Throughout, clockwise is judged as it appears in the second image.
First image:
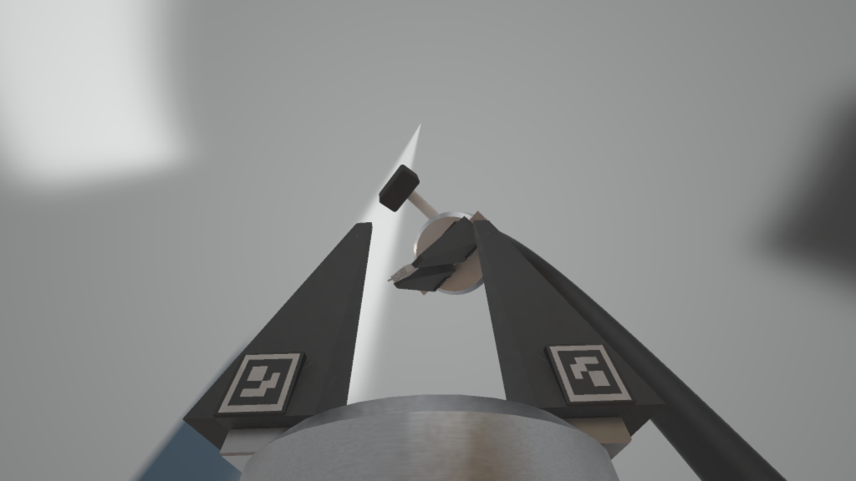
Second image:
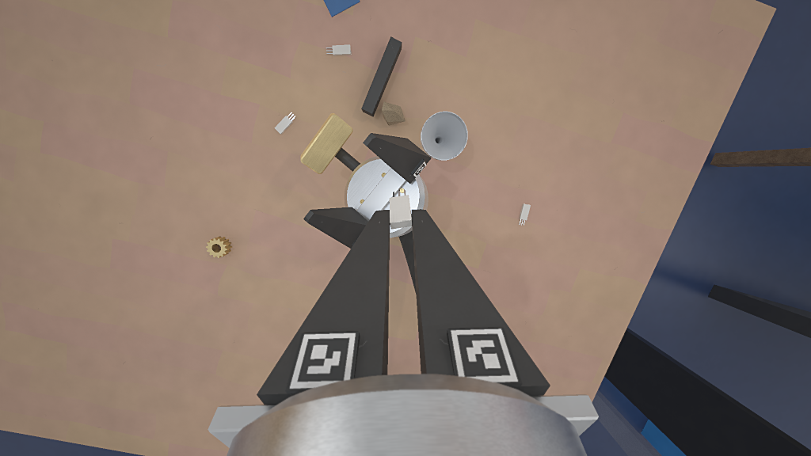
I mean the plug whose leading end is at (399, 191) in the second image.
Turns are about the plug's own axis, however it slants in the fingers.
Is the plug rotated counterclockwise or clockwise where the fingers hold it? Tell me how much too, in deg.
Counterclockwise, 8°
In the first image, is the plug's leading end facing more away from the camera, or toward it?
Toward
